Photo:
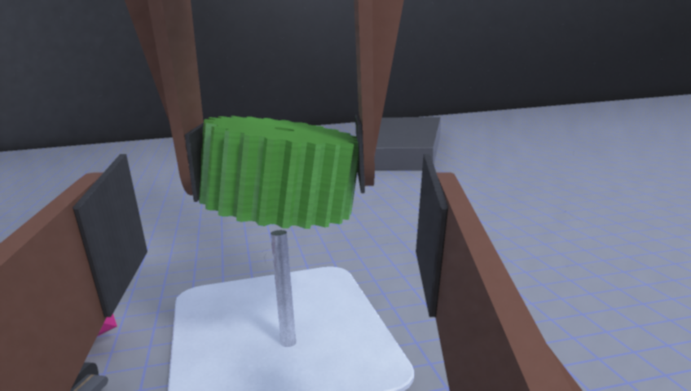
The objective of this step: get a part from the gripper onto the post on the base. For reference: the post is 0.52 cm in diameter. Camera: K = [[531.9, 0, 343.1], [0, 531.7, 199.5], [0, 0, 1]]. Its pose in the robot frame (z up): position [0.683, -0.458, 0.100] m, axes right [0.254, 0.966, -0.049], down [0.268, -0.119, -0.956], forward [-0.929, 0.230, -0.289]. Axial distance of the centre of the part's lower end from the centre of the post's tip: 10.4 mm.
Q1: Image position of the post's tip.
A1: (278, 232)
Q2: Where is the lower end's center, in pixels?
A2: (276, 204)
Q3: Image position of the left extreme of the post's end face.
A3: (270, 233)
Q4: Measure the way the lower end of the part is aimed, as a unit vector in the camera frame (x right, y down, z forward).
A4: [-0.14, 0.96, 0.24]
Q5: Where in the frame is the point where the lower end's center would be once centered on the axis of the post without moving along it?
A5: (275, 201)
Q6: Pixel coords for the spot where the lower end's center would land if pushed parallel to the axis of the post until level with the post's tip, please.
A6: (279, 236)
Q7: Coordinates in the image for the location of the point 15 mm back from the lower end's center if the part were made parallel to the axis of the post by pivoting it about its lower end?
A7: (271, 156)
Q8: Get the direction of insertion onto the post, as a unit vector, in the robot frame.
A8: [0.00, 0.00, -1.00]
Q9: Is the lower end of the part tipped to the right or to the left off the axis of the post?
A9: left
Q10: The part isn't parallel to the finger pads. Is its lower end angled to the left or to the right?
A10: left
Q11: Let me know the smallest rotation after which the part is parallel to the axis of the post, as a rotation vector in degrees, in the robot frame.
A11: [11, 0, 0]
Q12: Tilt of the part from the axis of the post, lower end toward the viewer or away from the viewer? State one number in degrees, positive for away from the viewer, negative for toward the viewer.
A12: -1
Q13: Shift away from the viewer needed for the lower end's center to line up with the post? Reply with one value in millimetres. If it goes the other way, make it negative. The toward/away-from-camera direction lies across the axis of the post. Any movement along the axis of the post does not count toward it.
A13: 3.3
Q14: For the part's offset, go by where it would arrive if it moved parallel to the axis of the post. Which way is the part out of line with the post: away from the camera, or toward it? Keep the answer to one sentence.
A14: It is out of line toward the camera.
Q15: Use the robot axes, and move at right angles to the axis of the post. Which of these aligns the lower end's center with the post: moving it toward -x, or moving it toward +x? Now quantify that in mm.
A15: 3.3 mm -x
